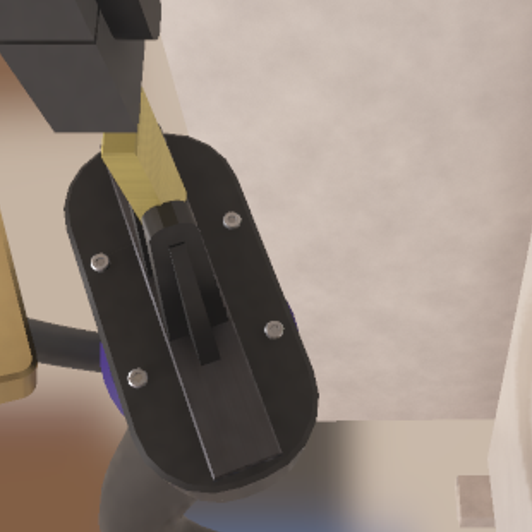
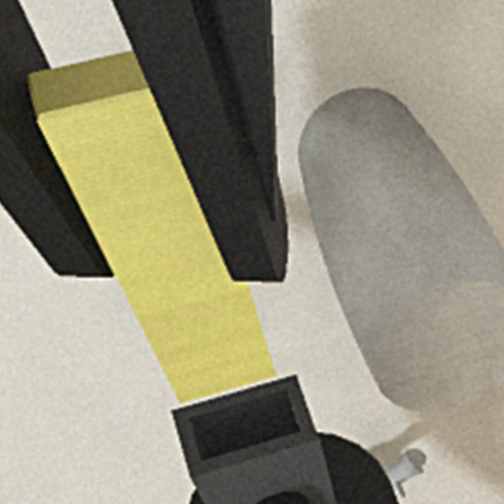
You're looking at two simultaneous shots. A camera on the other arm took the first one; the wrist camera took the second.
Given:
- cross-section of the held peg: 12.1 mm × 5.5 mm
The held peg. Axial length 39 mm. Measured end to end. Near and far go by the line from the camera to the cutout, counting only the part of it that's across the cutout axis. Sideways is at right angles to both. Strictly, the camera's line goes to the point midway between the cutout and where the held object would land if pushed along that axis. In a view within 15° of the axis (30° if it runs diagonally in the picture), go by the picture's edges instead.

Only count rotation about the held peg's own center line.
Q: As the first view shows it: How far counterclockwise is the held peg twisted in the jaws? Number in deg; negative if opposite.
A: -21
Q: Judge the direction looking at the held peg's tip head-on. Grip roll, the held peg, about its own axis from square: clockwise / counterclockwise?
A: clockwise
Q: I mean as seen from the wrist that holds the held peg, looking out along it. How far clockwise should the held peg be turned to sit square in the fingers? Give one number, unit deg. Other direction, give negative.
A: 21
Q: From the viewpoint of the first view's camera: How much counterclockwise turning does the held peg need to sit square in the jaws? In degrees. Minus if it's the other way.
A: 21
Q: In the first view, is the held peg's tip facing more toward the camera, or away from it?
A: toward
